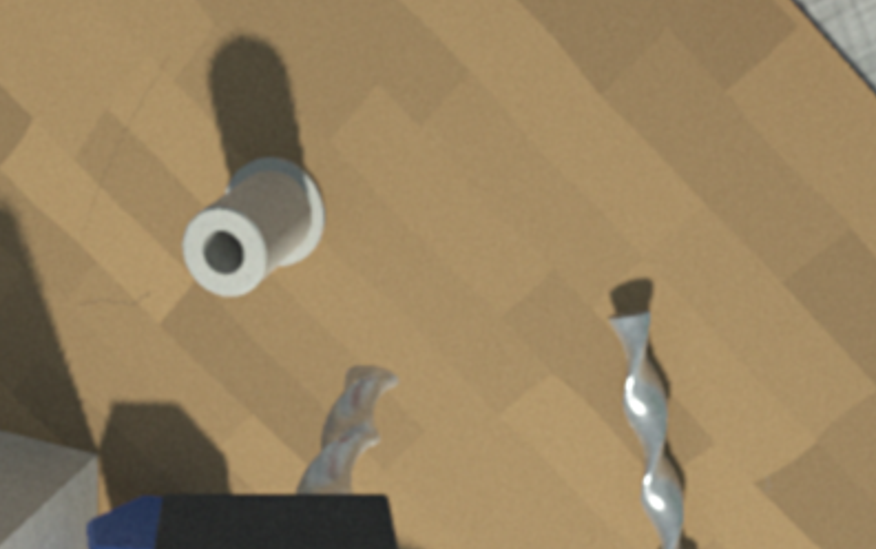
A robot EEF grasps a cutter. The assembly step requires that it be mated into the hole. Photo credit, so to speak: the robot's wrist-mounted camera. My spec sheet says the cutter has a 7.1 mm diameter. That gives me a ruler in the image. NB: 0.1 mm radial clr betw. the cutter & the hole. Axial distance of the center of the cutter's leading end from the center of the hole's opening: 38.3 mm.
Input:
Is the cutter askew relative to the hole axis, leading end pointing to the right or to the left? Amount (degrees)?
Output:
9 degrees left

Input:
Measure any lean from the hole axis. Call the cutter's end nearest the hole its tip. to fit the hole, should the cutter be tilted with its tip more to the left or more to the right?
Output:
right

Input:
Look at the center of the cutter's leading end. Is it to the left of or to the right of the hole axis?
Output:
Right

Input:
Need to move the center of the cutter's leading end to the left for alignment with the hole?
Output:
Yes
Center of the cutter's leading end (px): (372,377)
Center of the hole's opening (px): (223,252)
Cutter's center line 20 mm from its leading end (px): (348,441)
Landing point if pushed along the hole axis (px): (444,283)
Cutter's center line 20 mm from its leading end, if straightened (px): (323,440)
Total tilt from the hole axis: 9 degrees
